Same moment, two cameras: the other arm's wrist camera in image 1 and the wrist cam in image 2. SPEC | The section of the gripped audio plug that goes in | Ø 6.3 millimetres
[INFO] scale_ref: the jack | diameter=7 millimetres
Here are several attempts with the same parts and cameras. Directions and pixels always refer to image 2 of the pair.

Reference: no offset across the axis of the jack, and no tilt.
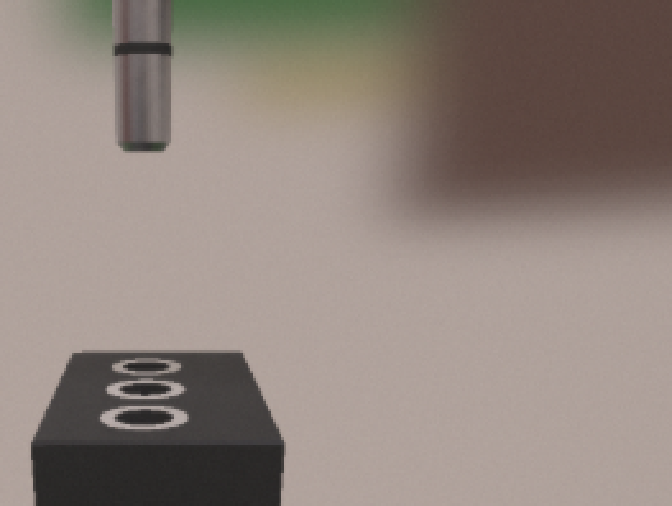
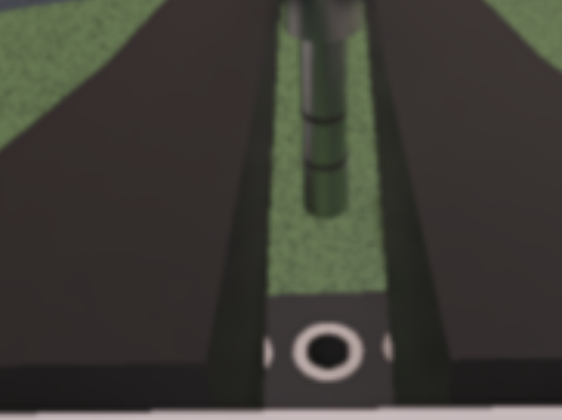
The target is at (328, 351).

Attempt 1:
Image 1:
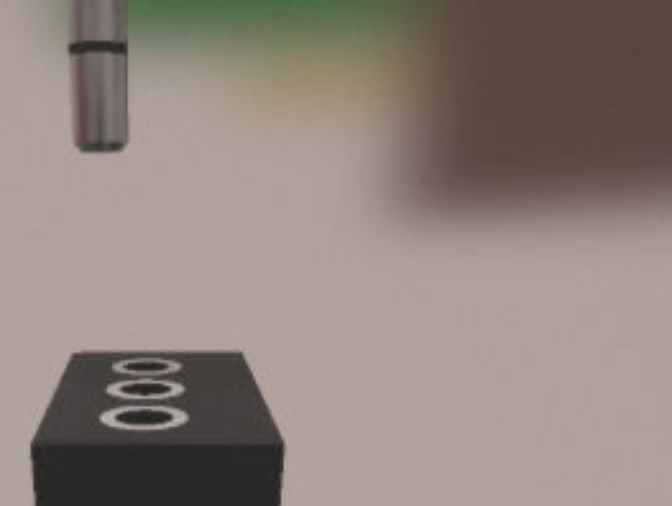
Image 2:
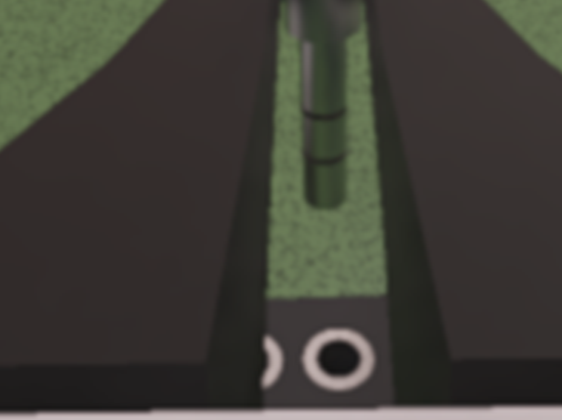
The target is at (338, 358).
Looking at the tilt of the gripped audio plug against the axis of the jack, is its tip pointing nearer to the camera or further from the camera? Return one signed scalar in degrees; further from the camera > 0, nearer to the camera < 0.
0
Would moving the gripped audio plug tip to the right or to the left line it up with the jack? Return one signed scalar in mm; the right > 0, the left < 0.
2
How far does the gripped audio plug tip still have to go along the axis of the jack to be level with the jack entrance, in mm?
27 mm

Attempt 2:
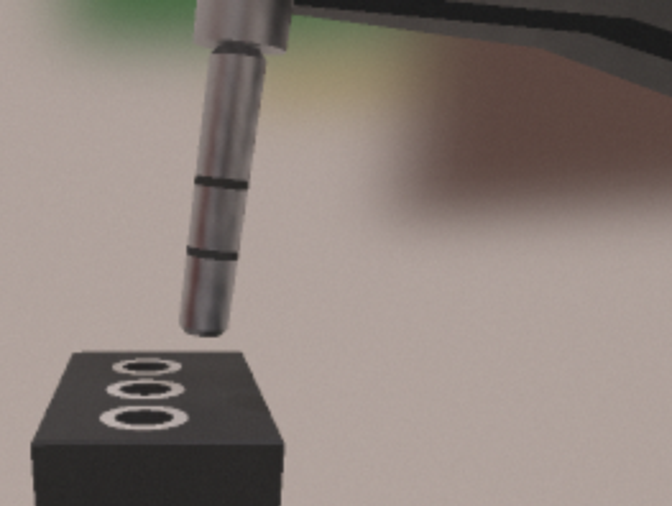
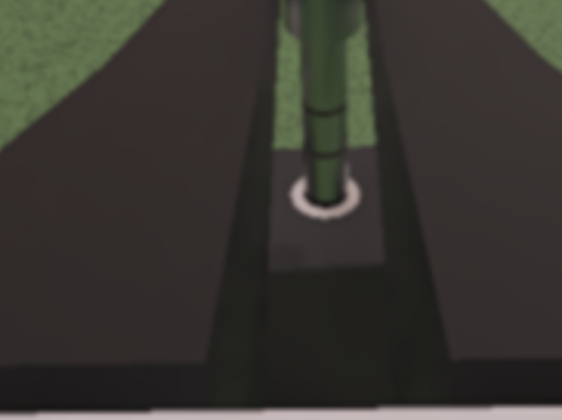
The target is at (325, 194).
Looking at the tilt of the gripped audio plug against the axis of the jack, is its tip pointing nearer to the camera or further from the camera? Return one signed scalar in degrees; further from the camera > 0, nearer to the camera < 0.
6
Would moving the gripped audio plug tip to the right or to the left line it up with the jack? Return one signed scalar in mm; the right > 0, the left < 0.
0
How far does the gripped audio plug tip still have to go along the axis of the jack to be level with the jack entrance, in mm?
7 mm

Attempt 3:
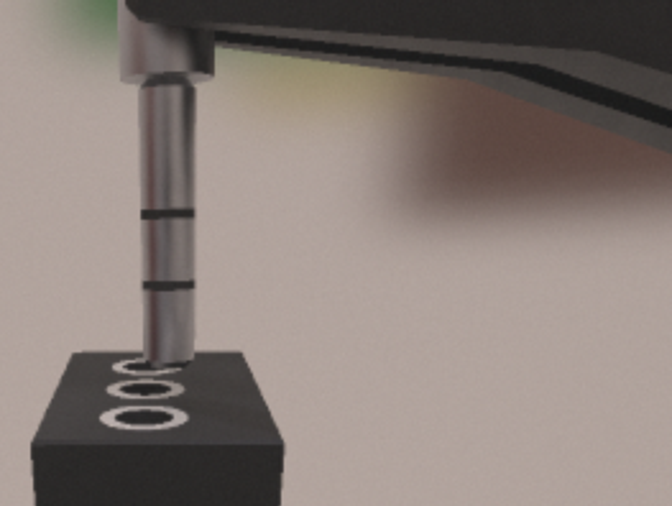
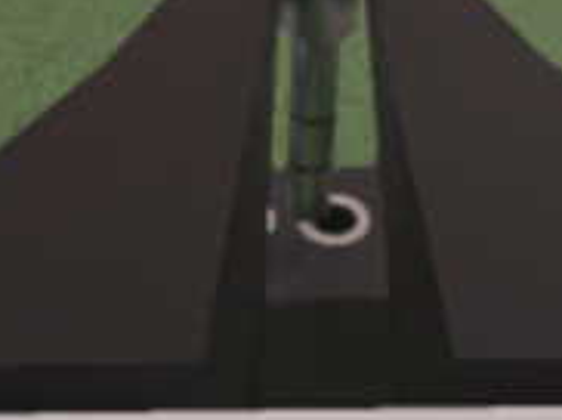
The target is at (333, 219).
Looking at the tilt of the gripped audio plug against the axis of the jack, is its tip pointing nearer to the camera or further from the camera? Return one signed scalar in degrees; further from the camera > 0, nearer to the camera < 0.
-1
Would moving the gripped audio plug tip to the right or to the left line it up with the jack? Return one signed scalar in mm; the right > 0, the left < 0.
4
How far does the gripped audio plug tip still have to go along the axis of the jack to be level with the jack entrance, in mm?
4 mm

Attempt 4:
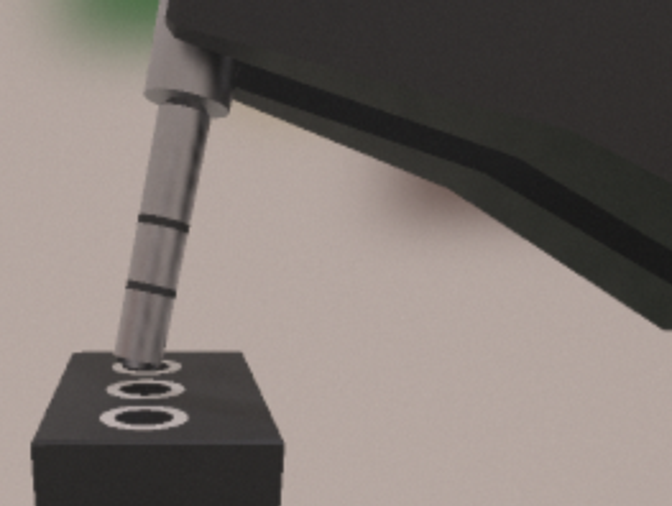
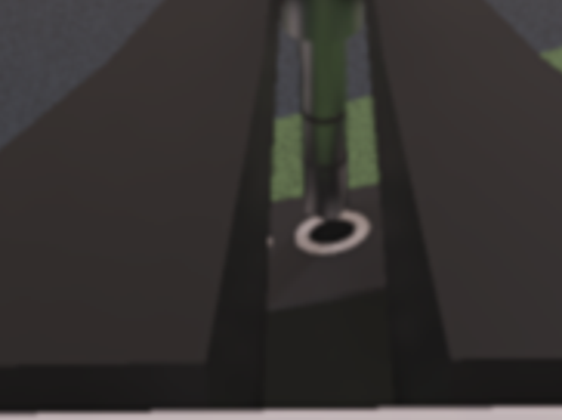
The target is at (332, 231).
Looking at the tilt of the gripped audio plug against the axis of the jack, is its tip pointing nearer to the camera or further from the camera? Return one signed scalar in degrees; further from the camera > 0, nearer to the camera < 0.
13
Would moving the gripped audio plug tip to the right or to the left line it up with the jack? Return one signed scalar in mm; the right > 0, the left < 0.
0
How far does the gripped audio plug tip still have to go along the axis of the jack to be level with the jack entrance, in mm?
3 mm

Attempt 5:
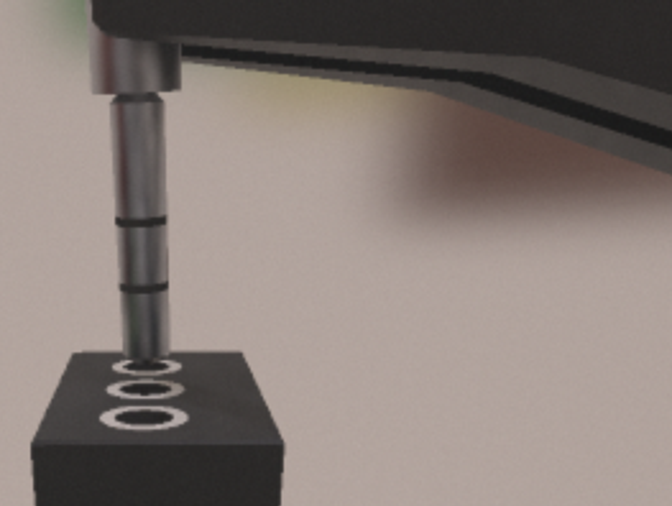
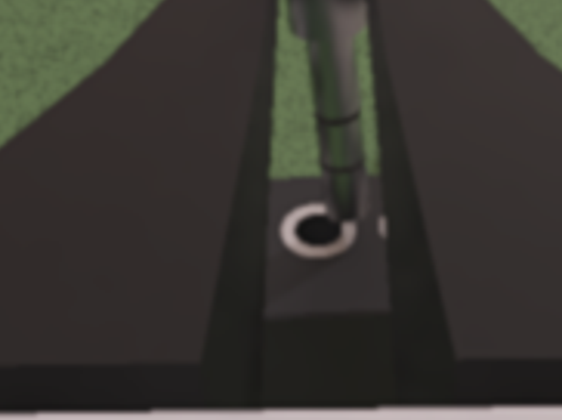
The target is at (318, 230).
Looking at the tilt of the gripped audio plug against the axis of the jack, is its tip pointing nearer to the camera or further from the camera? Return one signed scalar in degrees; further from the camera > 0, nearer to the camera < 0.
-2
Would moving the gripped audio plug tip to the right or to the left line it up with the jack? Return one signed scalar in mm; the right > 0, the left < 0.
-4
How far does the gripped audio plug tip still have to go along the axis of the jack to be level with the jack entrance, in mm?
3 mm
